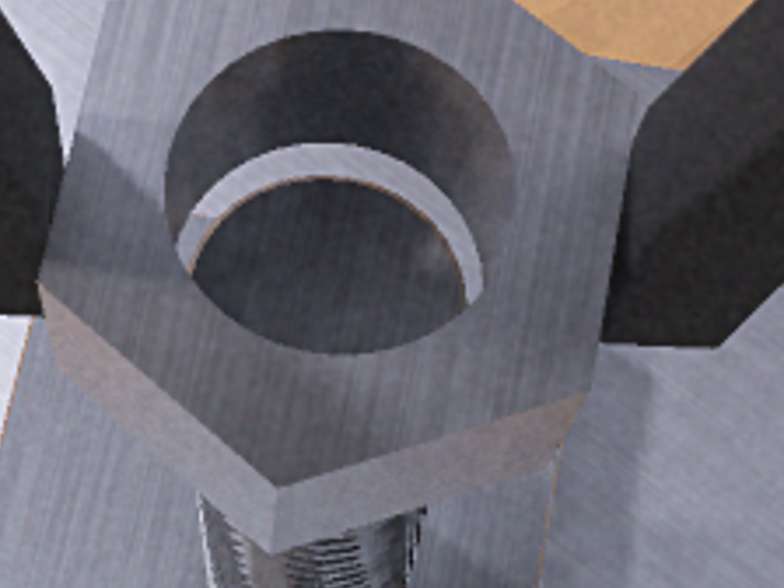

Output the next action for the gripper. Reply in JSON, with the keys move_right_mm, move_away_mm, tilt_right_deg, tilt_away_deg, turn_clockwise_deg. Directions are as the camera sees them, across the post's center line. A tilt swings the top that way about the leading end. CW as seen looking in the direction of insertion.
{"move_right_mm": -0.1, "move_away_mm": 0.0, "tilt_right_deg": -2, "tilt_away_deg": 1, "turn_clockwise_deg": 0}
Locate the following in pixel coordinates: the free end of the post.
(322, 302)
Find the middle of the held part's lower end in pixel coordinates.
(325, 286)
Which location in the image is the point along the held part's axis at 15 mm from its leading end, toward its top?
(335, 216)
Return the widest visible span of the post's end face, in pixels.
272 px
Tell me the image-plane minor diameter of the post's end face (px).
250 px
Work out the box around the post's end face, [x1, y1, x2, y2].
[188, 179, 459, 430]
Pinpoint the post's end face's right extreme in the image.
(459, 310)
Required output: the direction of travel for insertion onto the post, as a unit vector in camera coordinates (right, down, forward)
[0.10, 0.34, 0.94]
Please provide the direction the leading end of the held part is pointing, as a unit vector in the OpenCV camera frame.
[0.07, 0.31, 0.95]
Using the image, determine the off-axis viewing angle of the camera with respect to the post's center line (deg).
21°
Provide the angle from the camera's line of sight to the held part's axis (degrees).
20°
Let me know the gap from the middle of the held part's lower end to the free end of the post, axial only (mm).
3.5 mm
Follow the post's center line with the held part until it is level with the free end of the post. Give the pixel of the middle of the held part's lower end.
(324, 302)
